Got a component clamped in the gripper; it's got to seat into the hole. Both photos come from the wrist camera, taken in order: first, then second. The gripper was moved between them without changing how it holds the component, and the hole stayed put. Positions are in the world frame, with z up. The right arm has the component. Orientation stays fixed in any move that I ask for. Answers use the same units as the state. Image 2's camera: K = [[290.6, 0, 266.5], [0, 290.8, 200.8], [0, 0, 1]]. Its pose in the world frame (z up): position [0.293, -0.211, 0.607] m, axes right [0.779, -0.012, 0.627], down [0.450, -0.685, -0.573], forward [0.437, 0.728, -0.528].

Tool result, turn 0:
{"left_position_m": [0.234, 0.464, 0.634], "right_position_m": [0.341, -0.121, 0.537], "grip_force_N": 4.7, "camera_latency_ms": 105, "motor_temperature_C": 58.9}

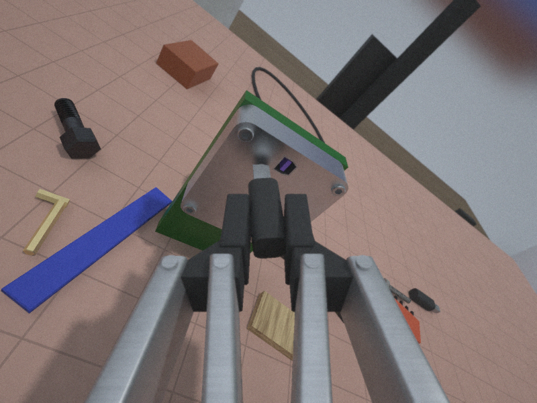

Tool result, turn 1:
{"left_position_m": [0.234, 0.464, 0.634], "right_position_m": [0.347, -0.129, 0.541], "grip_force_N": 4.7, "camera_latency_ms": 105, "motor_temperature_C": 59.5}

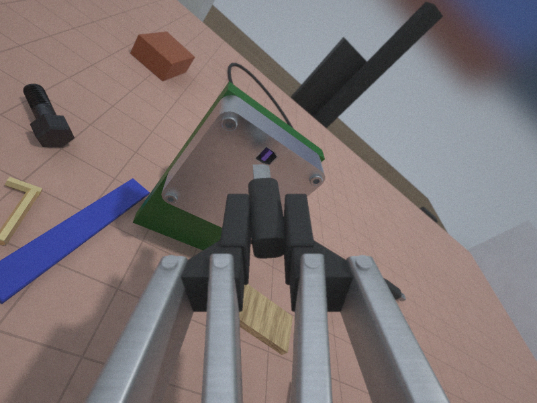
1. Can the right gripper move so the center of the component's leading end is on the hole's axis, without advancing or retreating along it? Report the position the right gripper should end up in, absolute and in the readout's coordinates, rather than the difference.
[0.350, -0.129, 0.543]
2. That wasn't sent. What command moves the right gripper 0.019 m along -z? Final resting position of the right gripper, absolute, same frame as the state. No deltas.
[0.347, -0.129, 0.522]
